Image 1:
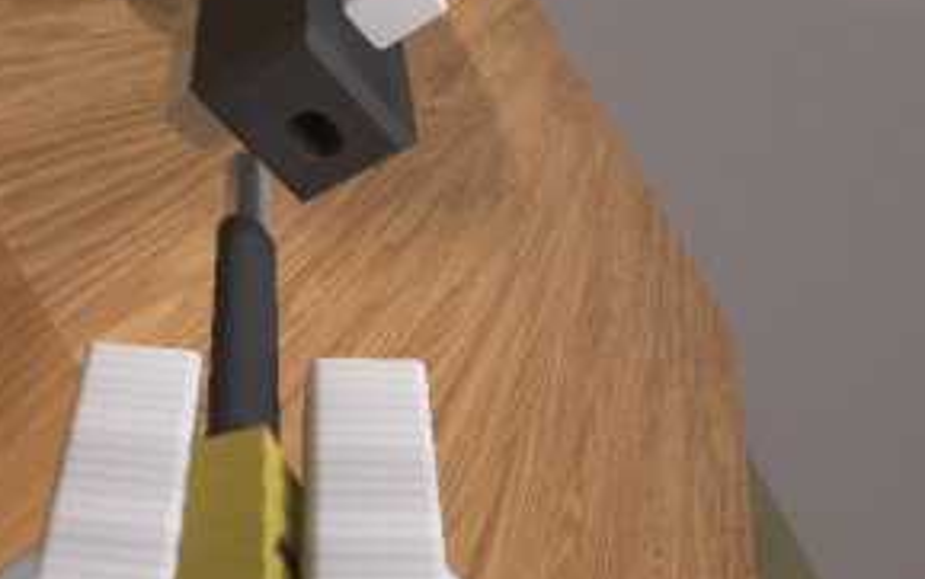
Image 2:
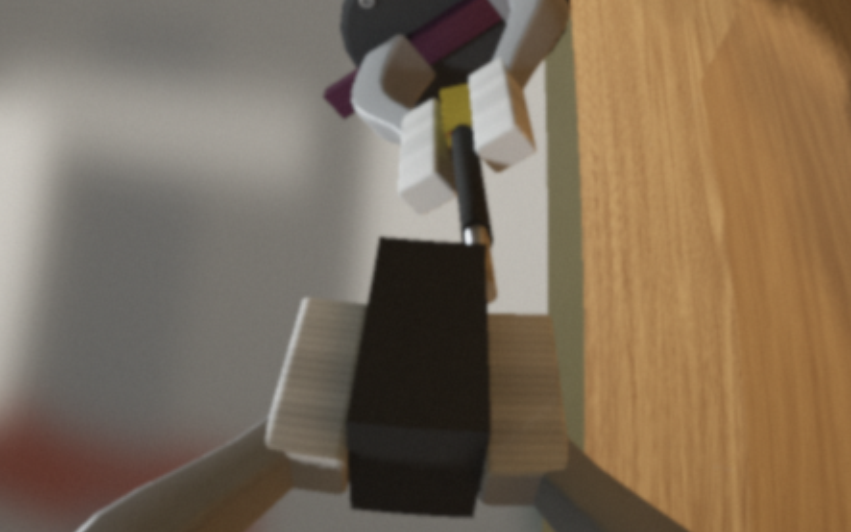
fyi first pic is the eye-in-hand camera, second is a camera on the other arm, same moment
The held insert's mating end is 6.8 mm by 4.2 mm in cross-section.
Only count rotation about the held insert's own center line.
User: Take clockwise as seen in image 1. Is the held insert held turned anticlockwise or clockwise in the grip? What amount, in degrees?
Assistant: 23° anticlockwise
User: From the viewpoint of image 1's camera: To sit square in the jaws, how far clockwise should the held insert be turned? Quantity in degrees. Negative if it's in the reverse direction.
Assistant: 23
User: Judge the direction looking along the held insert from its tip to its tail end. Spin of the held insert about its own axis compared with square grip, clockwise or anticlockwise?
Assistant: clockwise
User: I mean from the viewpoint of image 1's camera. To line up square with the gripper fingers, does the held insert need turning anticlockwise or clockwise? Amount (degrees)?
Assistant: 23° clockwise
